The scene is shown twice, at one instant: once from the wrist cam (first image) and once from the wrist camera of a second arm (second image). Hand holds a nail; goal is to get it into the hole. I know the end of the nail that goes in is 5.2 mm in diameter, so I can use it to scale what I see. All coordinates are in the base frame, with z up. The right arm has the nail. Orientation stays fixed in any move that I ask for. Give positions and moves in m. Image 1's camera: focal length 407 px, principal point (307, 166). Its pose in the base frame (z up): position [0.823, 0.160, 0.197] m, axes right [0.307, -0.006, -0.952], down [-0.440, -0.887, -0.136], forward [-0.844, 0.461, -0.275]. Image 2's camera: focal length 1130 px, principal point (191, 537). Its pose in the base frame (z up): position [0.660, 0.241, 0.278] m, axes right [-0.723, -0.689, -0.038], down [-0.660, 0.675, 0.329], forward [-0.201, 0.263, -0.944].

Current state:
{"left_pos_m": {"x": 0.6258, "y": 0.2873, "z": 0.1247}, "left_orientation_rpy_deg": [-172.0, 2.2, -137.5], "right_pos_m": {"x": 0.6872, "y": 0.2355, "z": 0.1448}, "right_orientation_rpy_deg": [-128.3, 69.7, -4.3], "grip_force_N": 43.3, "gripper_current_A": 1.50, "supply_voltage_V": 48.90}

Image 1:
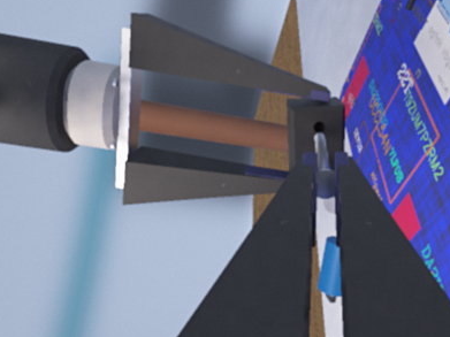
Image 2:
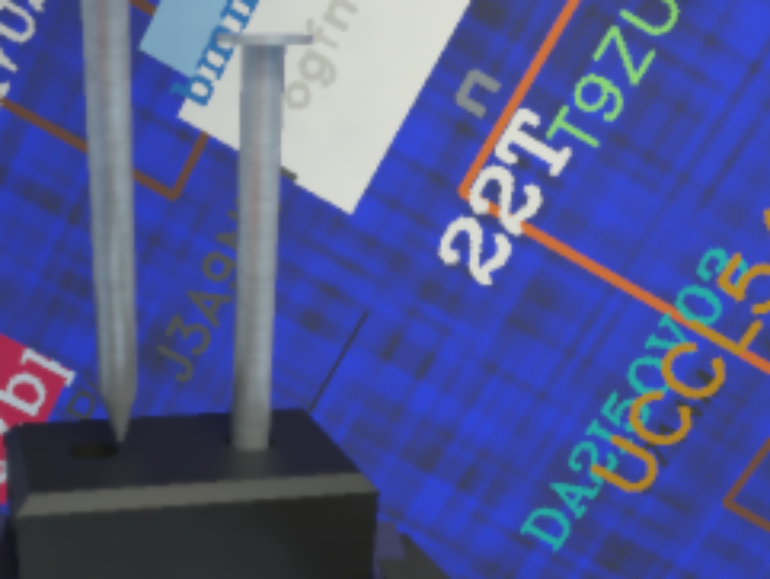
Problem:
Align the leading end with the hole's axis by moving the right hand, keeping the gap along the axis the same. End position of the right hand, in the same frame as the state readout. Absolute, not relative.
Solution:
{"x": 0.6897, "y": 0.2379, "z": 0.1454}
